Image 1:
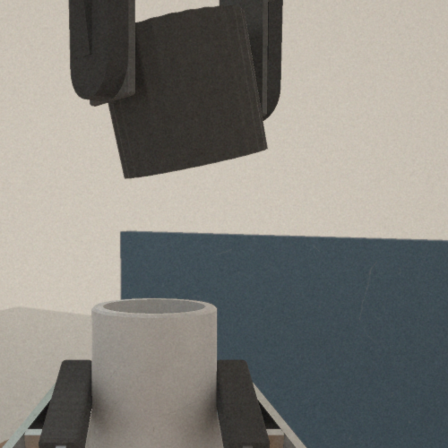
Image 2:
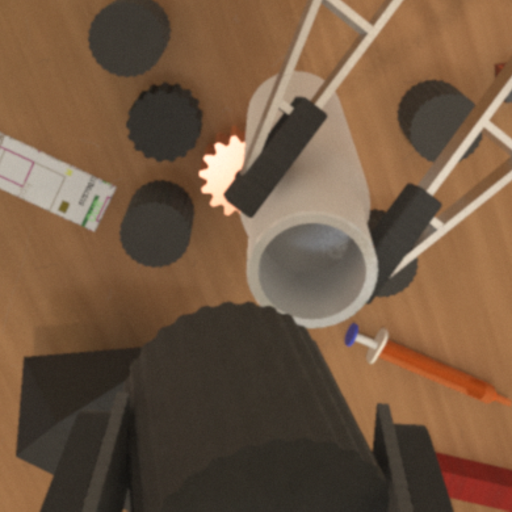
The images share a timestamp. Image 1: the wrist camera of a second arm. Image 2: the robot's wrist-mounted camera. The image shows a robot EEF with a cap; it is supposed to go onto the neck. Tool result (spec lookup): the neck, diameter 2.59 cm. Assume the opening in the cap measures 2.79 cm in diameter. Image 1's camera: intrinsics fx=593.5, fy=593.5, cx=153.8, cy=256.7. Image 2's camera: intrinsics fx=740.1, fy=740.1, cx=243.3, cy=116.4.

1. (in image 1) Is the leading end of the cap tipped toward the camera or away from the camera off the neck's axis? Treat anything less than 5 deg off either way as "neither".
Away
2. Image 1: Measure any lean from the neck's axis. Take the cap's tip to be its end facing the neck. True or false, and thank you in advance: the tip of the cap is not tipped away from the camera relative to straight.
False
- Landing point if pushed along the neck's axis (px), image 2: (234, 291)
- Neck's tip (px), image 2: (312, 272)
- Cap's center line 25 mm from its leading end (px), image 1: (173, 50)
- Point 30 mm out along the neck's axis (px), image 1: (154, 160)
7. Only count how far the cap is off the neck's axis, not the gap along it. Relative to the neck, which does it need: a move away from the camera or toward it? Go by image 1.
toward
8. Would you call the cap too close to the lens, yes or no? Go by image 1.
No
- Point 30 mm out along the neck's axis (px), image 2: (322, 366)
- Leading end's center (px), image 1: (195, 163)
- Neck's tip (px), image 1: (154, 305)
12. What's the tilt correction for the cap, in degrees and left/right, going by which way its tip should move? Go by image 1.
12° left
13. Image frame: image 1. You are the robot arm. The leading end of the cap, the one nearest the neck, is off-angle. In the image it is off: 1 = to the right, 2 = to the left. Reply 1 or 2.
1
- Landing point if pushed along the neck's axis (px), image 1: (194, 298)
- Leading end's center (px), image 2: (225, 391)
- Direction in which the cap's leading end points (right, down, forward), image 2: [-0.21, -0.31, 0.93]
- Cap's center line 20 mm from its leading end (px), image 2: (253, 488)
